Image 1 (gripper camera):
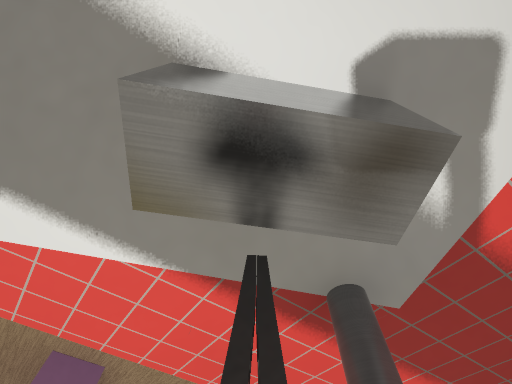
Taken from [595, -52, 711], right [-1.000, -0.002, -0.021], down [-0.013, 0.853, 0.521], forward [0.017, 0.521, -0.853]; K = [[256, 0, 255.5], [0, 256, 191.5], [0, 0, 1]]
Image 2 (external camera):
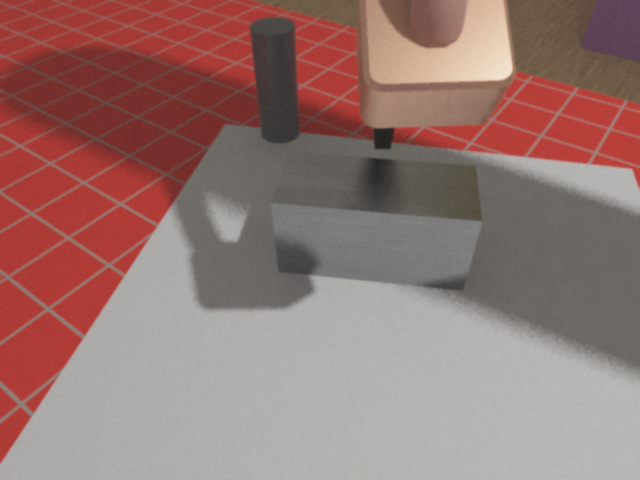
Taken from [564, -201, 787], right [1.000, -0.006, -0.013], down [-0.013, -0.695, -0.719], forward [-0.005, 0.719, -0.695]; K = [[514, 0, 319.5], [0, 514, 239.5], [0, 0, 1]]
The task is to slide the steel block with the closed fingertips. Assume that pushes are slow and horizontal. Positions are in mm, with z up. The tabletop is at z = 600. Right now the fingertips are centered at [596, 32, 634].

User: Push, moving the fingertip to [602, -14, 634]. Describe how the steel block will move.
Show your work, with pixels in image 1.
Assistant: The push goes from [256, 264] to [240, 167].
In image 1, it goes mostly up.
The center of mass is at [277, 148]. Projected to the push's height, it's at [279, 161].
The push's line passes left of the center of mass.
Pushing up, left of the center of mass, turns it clockwise.
Answer: It slides, and turns clockwise by about 20° (seen from above).
